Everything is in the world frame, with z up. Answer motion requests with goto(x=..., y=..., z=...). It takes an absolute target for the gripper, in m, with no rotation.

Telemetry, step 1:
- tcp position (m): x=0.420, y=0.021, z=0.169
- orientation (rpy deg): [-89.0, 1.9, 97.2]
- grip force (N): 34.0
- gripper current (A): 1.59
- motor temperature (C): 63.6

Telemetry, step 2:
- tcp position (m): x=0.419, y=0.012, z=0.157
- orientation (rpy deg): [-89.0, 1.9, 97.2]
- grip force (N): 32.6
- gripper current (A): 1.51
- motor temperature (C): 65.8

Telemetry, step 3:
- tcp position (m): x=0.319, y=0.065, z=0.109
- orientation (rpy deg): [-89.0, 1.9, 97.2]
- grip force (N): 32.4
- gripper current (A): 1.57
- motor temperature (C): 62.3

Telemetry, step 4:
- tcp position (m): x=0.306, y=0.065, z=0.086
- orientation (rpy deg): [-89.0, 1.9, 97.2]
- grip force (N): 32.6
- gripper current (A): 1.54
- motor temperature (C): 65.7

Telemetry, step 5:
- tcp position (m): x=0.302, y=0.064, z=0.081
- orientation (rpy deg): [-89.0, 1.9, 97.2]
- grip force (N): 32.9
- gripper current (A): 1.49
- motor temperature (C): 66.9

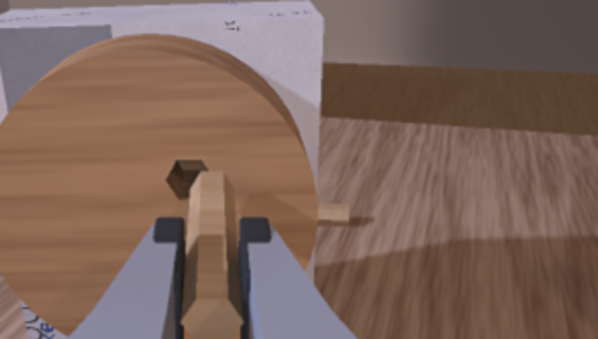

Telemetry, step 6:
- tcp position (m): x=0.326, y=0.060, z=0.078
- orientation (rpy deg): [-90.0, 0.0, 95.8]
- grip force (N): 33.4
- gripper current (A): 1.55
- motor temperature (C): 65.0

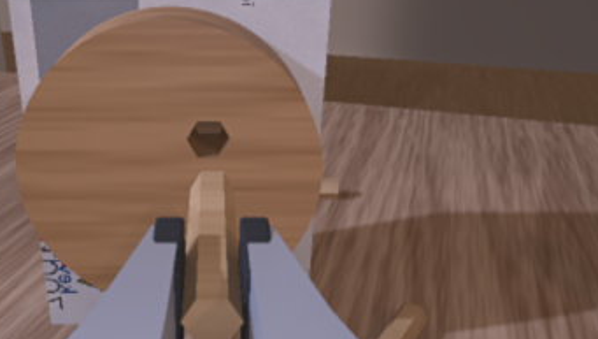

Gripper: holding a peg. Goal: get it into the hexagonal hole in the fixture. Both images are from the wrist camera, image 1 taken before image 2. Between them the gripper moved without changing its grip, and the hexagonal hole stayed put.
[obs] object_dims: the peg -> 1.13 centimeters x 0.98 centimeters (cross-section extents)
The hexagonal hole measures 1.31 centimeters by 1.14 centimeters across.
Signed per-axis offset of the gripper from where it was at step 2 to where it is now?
x=-0.093, y=0.048, z=-0.079
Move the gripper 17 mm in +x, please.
goto(x=0.343, y=0.060, z=0.078)
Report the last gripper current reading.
1.55 A
